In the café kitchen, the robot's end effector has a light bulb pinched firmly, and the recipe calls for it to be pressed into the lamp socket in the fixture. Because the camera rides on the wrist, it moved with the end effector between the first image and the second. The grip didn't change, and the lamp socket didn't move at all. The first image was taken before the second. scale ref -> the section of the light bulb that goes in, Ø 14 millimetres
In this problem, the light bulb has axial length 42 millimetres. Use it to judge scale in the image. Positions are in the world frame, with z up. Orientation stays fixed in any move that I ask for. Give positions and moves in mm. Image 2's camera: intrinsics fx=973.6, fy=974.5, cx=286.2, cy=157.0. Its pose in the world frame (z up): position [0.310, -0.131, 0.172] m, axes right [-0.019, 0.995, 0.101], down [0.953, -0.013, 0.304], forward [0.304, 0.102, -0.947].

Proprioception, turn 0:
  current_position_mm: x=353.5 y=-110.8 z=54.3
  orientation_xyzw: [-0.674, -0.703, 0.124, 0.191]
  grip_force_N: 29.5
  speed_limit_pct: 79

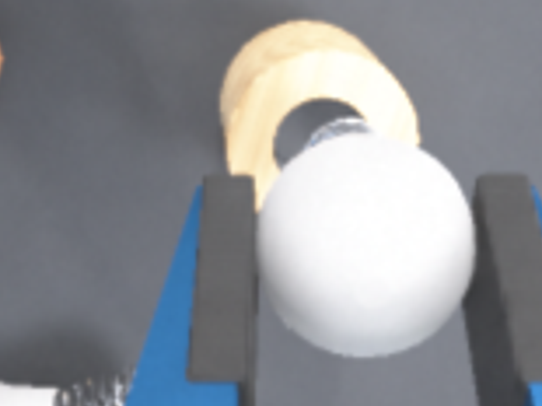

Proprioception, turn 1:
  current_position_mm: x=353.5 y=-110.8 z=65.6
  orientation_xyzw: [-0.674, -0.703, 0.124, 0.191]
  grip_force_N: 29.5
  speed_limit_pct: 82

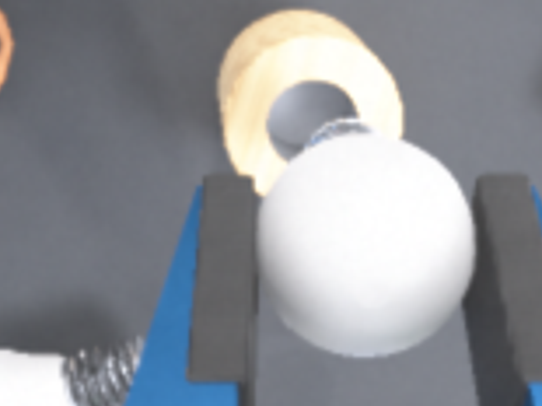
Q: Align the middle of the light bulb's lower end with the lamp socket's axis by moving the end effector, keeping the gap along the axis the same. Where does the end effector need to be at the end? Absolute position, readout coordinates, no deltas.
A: x=351.9 y=-114.1 z=65.6
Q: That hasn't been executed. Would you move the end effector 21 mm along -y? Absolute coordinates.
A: x=353.5 y=-131.8 z=65.6
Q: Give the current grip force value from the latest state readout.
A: 29.5 N
